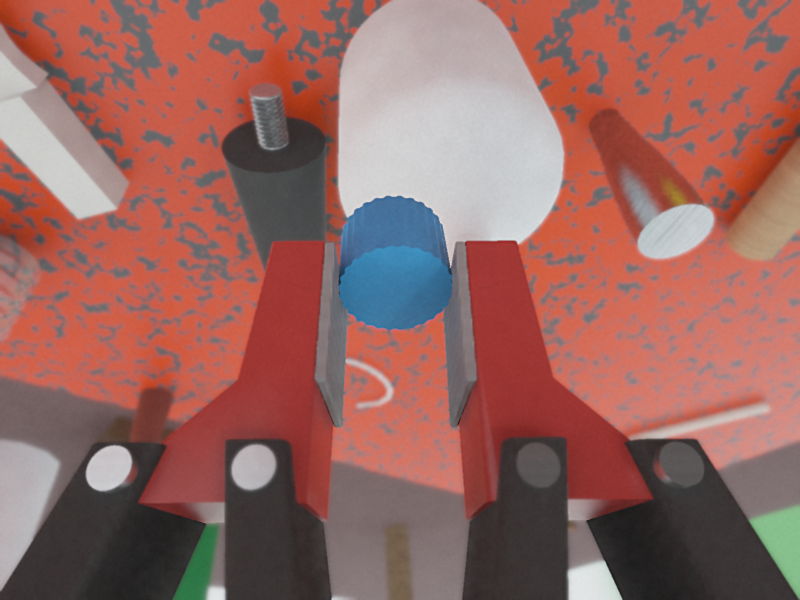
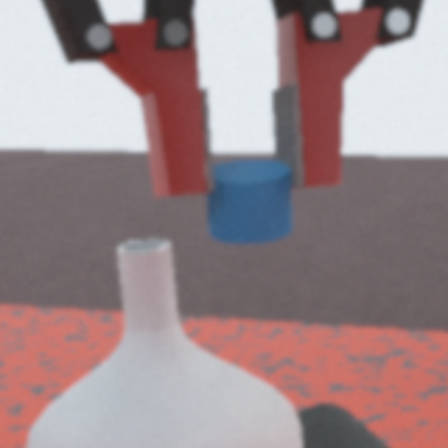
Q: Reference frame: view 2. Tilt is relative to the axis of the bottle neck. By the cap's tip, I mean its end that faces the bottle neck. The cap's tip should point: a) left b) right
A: b
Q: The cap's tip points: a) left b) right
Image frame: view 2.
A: a
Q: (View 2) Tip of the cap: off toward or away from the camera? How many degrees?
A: Away, 5.2°
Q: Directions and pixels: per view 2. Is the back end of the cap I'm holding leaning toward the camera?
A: Yes.
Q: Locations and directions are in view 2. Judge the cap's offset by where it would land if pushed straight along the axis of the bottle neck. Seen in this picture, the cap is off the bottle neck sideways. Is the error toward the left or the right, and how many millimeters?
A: Toward the right, 23 mm
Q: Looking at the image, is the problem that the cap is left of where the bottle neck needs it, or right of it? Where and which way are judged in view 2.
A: It's right of it.
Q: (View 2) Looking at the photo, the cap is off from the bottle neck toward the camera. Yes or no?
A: Yes
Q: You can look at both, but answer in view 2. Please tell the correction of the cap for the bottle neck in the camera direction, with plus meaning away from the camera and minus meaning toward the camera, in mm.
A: +23 mm
